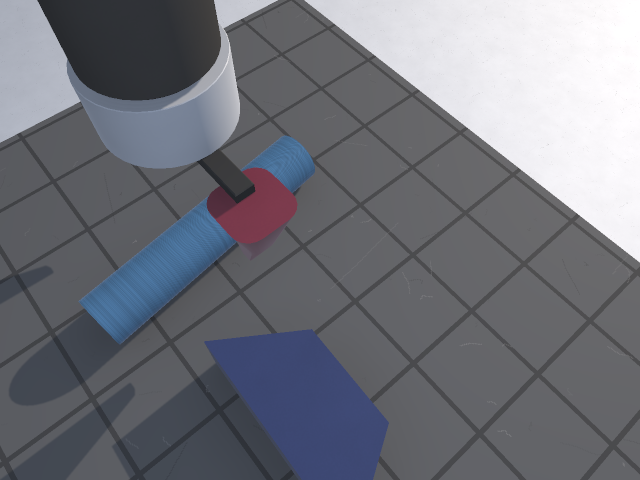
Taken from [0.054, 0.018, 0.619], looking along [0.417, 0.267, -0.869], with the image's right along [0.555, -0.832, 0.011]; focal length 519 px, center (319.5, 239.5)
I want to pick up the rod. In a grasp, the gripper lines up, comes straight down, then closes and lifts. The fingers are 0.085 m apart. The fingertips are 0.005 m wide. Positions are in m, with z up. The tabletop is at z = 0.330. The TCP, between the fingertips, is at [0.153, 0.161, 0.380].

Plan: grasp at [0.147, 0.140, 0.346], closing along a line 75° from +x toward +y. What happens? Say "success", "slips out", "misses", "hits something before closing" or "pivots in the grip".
success
